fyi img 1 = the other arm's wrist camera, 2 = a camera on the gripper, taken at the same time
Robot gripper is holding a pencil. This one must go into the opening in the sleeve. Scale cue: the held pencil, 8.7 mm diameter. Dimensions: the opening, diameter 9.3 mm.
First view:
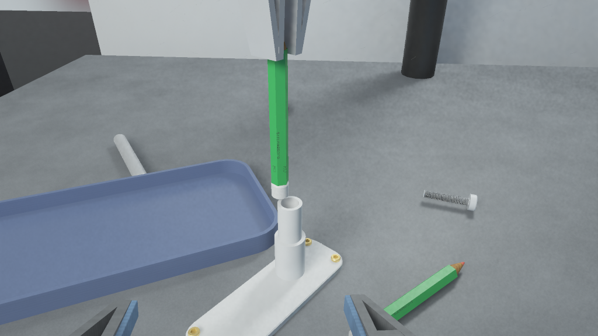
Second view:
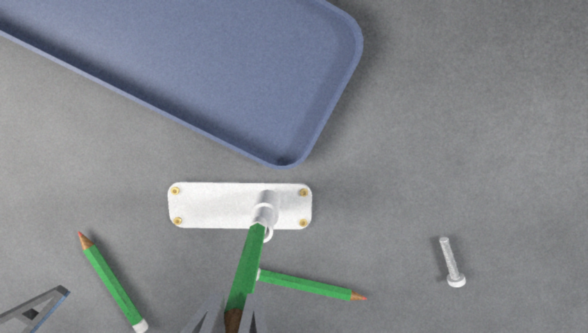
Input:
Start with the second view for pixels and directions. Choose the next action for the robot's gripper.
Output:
Move the pencil 2.0 mm right and 5.6 mm away from the camera. Then push it straight in.

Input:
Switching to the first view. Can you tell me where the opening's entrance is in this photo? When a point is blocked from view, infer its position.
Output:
(289, 203)

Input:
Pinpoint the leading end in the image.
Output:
(280, 195)

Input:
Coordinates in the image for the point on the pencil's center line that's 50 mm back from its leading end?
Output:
(278, 102)

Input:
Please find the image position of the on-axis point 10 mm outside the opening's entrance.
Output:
(289, 186)

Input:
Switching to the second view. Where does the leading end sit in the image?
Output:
(259, 223)

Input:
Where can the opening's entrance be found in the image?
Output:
(261, 232)

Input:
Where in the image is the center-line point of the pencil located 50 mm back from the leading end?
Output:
(245, 277)

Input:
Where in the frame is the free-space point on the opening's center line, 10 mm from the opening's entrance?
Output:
(259, 240)

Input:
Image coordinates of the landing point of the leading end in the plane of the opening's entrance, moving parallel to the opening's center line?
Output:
(259, 221)

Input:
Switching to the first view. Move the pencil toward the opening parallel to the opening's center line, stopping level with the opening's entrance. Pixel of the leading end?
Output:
(280, 199)

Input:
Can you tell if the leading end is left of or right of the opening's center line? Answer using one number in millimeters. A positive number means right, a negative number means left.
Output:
-4.8

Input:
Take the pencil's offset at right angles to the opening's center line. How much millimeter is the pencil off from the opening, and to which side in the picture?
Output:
4.8 mm to the left
